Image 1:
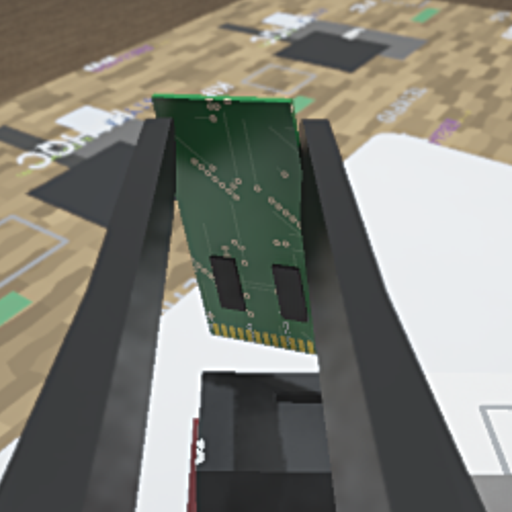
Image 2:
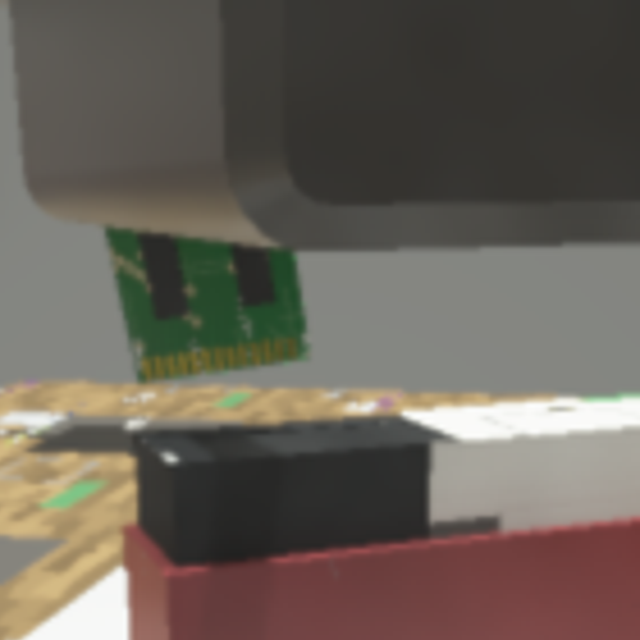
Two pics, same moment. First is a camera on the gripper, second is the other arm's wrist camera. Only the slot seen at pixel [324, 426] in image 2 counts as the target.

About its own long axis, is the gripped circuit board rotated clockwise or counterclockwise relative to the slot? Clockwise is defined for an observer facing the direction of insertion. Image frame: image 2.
Clockwise

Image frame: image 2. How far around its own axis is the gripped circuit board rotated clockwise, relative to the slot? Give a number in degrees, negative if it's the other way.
+24

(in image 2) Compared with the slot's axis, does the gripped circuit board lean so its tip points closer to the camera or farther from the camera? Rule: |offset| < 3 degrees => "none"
Farther

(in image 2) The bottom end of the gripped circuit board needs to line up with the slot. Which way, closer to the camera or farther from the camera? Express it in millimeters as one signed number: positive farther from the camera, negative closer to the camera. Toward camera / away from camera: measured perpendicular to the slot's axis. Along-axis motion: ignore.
+0.5

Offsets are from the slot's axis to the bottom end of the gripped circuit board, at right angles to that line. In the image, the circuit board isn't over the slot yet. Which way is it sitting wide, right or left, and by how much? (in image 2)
Left, 16.4 mm

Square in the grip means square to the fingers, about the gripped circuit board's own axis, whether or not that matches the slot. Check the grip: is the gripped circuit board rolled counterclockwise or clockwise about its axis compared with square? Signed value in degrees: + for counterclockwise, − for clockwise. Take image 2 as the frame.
-23

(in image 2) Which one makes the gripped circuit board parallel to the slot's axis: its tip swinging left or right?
Left

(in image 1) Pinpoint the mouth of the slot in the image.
(345, 397)

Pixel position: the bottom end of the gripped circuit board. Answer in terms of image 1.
(271, 344)

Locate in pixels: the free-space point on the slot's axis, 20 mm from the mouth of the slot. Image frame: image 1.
(349, 320)

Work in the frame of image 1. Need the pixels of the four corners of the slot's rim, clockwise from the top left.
(275, 392), (413, 393), (416, 402), (275, 401)

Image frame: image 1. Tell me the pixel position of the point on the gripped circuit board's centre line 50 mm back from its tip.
(229, 146)

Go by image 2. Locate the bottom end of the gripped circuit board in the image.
(224, 370)

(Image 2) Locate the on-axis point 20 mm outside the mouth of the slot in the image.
(324, 303)

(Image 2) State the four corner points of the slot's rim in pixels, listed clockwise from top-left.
(237, 432), (401, 419), (407, 421), (241, 434)

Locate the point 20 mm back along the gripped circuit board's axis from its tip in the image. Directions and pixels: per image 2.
(201, 245)

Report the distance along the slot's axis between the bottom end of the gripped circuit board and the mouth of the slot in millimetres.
9.5 mm

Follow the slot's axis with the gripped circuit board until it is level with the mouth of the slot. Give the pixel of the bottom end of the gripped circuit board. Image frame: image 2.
(226, 428)

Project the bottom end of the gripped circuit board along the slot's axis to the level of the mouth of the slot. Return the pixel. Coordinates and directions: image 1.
(270, 379)
